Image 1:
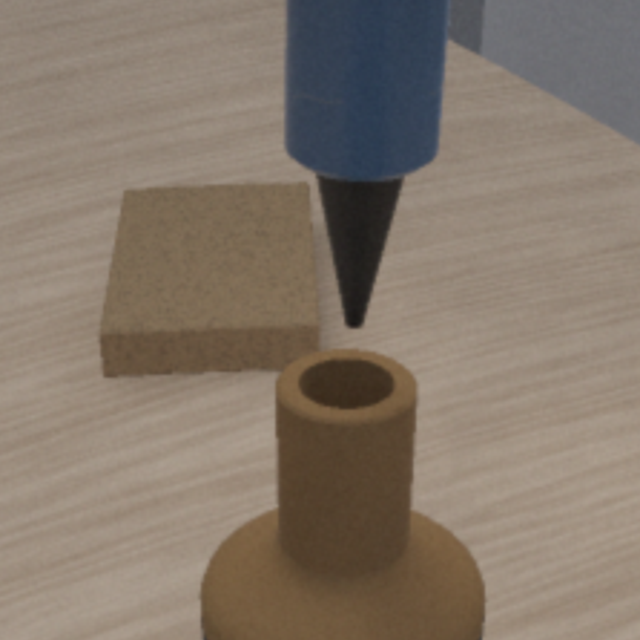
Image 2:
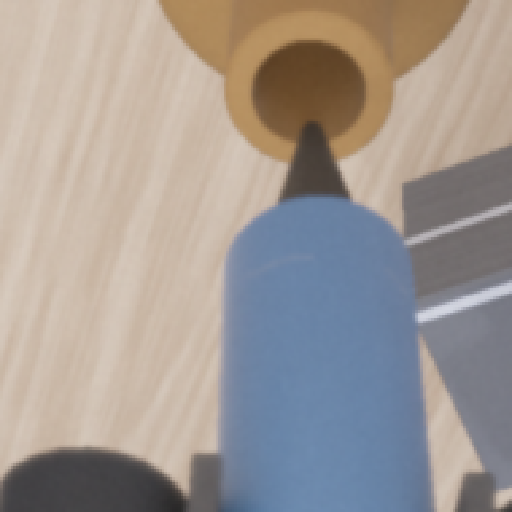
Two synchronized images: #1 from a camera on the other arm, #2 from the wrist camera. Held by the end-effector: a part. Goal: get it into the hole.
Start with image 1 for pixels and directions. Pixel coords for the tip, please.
(354, 324)

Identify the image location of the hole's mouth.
(346, 382)

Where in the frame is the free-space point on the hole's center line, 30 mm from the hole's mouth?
(352, 125)

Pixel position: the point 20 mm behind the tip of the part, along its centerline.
(361, 153)

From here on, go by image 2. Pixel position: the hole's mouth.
(308, 93)

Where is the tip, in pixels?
(312, 130)

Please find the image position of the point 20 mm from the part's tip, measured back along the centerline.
(316, 269)

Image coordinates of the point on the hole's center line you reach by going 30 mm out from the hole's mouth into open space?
(302, 291)

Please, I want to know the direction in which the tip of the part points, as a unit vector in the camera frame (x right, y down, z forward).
[0.02, -0.72, 0.70]

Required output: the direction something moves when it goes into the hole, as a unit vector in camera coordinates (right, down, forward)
[0.06, -0.70, 0.71]

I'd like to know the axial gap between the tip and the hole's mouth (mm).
7.3

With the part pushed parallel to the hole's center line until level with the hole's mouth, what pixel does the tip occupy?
(313, 87)

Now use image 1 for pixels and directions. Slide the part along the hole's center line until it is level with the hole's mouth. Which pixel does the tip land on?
(352, 382)

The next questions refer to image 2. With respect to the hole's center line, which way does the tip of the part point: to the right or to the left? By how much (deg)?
2° left

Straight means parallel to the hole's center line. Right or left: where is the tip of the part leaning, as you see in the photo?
left

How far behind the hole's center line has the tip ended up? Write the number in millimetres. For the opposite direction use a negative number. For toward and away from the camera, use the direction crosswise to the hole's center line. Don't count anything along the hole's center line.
-0.6

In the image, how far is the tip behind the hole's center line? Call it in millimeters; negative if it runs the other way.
-0.6
